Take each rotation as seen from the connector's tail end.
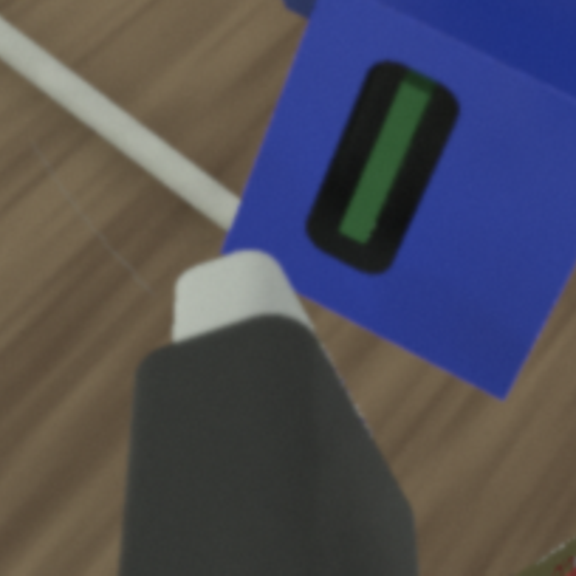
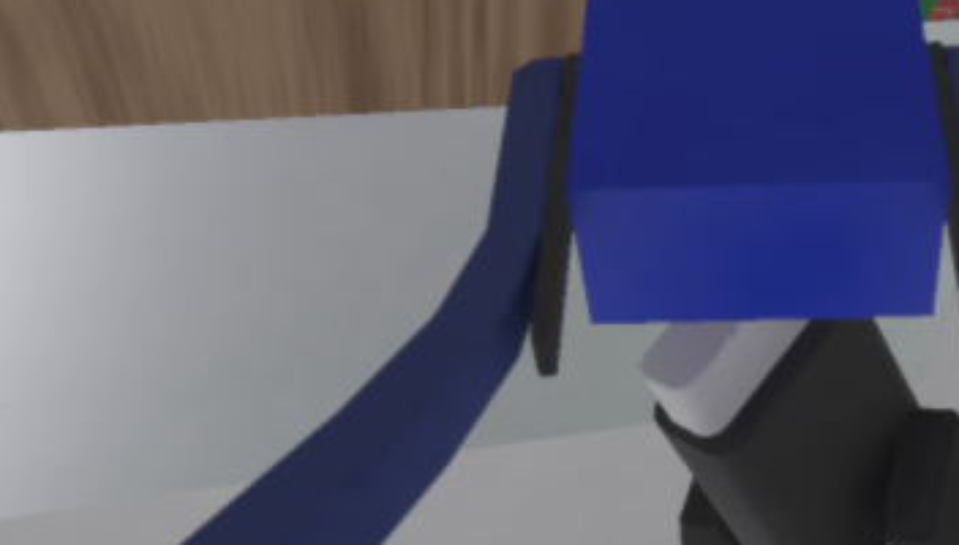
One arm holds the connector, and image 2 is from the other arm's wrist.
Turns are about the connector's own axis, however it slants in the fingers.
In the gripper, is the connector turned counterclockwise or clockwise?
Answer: Counterclockwise
